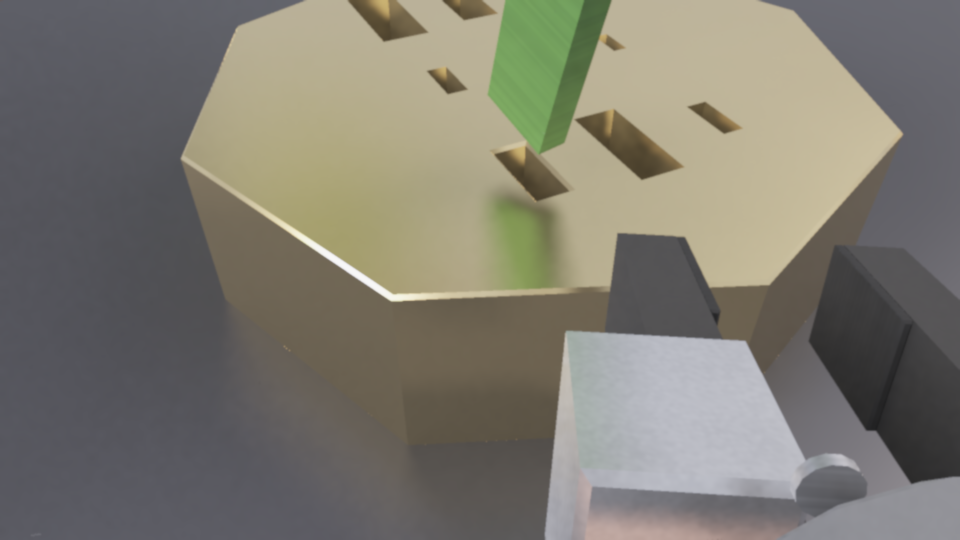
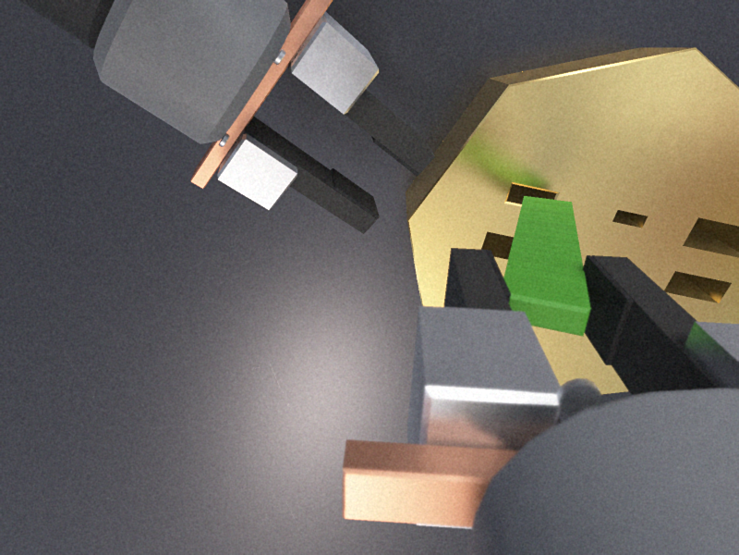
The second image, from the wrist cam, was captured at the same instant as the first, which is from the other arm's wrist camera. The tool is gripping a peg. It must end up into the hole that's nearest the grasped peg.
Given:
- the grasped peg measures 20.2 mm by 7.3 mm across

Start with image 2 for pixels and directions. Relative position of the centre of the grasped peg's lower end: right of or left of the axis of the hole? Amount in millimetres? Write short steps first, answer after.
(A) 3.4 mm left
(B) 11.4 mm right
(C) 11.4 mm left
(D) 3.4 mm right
Tip at (545, 206), hole at (531, 197)
Gap along the axis ≈ 11.1 mm
Pushed straight in, it lands at (538, 198)
Its miss has a component of 7.4 px right
Scale that way ≈ 2.15 px/mm
Offset = 7.4 / 2.15 = 3.4 mm
Answer: D
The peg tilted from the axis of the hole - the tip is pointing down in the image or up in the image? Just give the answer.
Down
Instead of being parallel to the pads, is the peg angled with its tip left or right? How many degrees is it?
Right, 18°
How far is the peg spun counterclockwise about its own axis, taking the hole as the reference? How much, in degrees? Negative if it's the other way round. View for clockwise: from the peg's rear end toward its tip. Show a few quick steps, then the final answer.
Across its tip, its midline runs from (524, 203) to (567, 209)
Matched to the hole, that would run from (525, 200) to (566, 212)
So it's rolled about 9° counterclockwise
Answer: 9
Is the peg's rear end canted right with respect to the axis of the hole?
No
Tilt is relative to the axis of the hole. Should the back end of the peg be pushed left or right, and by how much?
Right, 18°
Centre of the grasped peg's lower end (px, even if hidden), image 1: (524, 121)
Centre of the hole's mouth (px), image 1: (530, 169)
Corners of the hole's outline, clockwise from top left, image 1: (493, 151), (525, 142), (570, 188), (536, 198)
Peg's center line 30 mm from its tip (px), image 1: (551, 15)
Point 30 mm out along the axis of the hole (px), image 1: (536, 49)
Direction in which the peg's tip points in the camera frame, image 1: [-0.13, 0.52, 0.84]
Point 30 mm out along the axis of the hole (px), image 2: (551, 219)
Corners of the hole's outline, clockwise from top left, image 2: (512, 184), (557, 193), (550, 211), (506, 201)
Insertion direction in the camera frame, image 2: [0.05, -0.44, 0.90]
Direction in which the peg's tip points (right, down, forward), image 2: [0.35, -0.36, 0.87]
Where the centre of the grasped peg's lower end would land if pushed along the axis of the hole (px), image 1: (523, 162)
